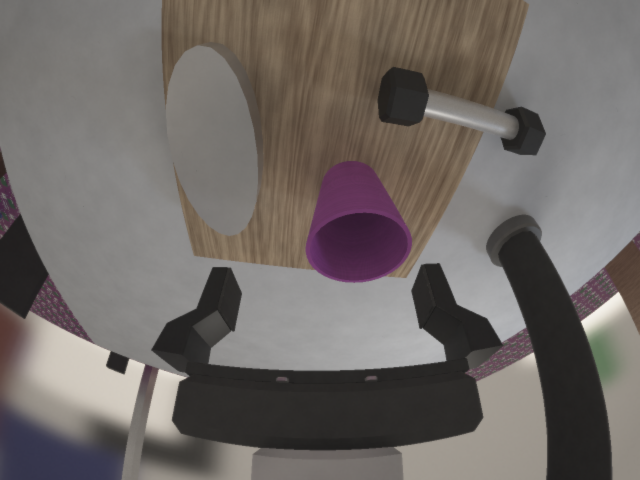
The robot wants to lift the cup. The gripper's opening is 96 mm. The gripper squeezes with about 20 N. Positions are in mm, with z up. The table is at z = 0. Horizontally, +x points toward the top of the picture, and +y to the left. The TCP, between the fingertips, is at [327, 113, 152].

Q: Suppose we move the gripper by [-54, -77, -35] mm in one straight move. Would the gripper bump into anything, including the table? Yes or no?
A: No

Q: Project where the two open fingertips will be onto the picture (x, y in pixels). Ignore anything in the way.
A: [362, 286] and [473, 280]

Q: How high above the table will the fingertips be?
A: 117 mm
